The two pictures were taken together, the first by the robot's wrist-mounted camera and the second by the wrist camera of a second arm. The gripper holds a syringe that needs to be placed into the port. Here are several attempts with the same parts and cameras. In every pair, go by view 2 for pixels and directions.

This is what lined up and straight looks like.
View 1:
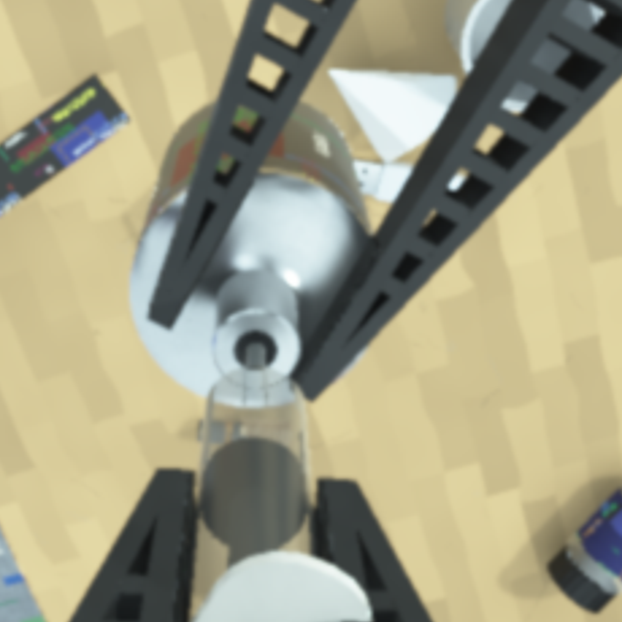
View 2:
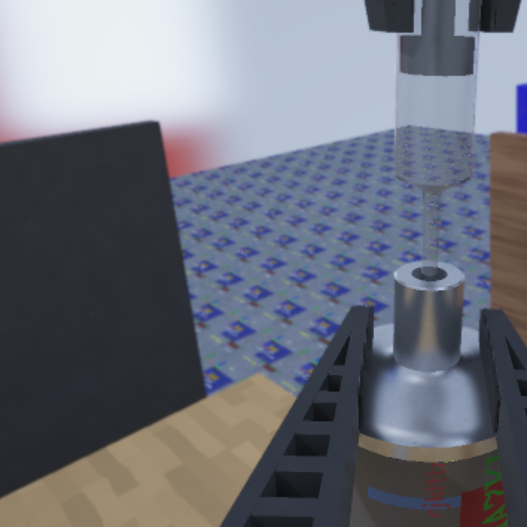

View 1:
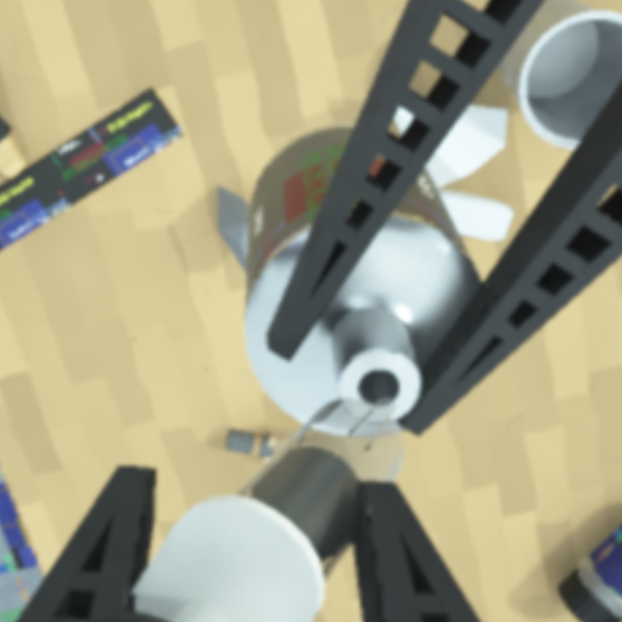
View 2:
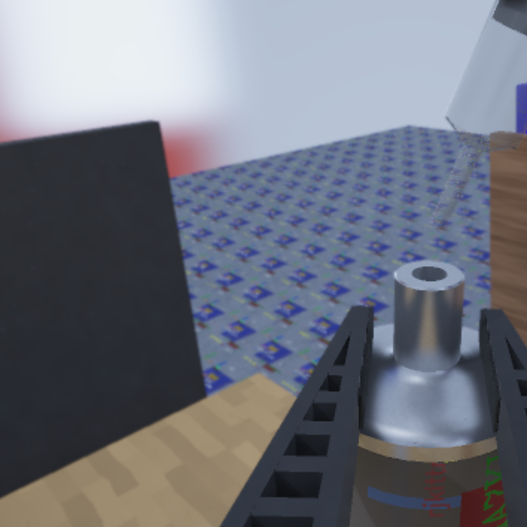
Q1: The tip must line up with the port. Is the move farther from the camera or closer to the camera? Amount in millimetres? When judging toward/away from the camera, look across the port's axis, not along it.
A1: farther, 1.7 mm

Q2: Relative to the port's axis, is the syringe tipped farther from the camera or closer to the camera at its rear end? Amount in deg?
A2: farther, 4 degrees

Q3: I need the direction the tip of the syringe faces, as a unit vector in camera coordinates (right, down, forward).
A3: [-0.39, 0.88, 0.26]

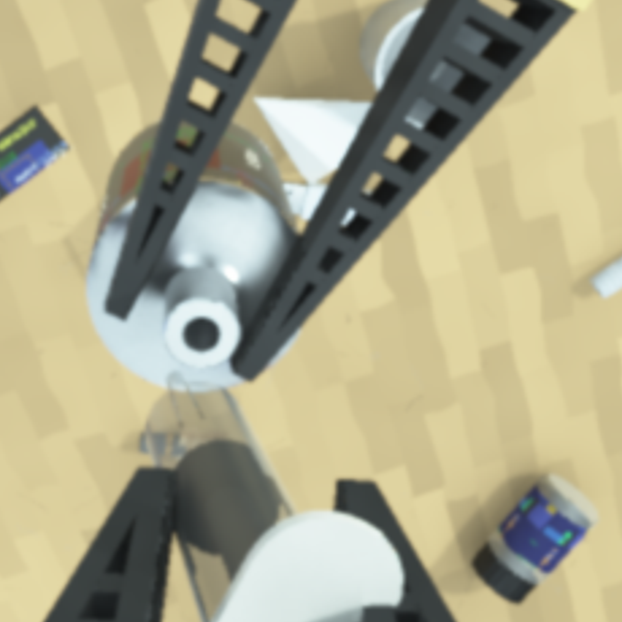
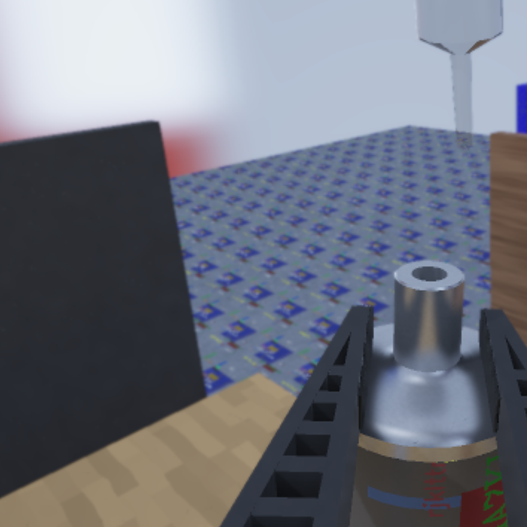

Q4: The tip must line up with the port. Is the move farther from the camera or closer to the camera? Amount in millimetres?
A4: farther, 0.1 mm

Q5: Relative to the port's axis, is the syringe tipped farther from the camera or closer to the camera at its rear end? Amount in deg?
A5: closer, 8 degrees

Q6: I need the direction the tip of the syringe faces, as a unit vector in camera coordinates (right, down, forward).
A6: [0.08, 0.89, 0.44]
